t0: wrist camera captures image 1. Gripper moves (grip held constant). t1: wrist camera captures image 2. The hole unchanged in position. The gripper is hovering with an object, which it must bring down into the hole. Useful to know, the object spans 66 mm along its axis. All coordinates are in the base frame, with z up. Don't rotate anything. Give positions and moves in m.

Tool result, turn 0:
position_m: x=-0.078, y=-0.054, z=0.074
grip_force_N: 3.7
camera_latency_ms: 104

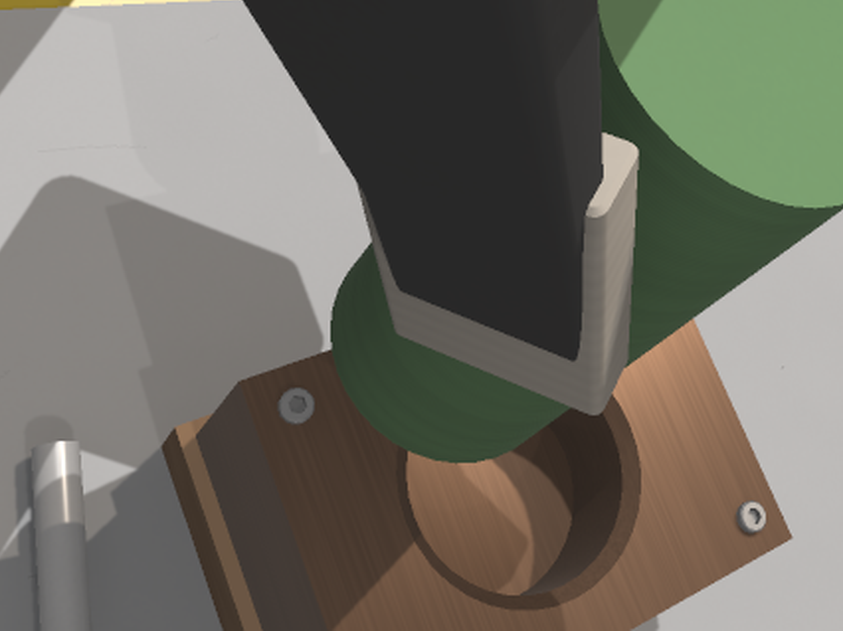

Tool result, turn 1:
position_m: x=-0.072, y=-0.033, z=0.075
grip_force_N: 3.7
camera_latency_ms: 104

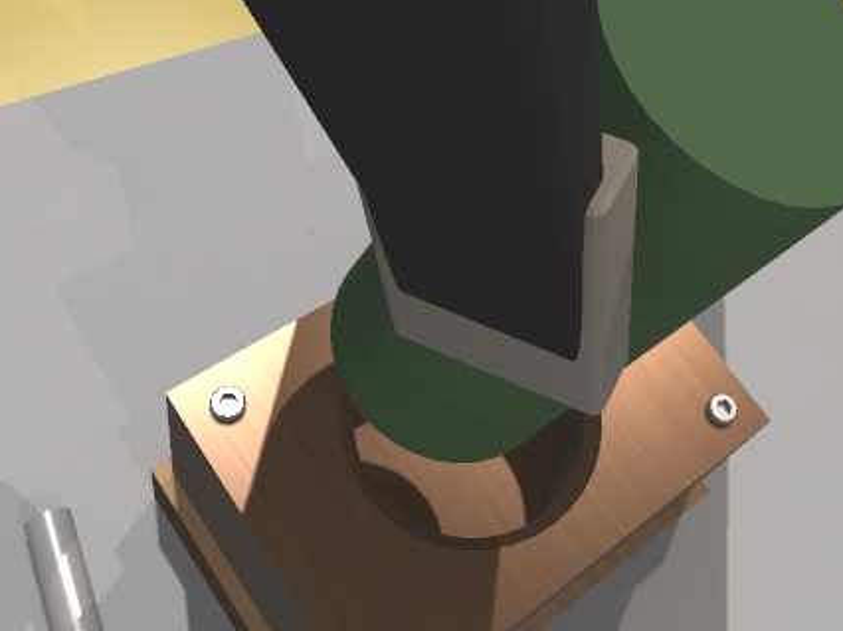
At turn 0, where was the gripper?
x=-0.078, y=-0.054, z=0.074
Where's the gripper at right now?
x=-0.072, y=-0.033, z=0.075
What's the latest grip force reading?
3.7 N
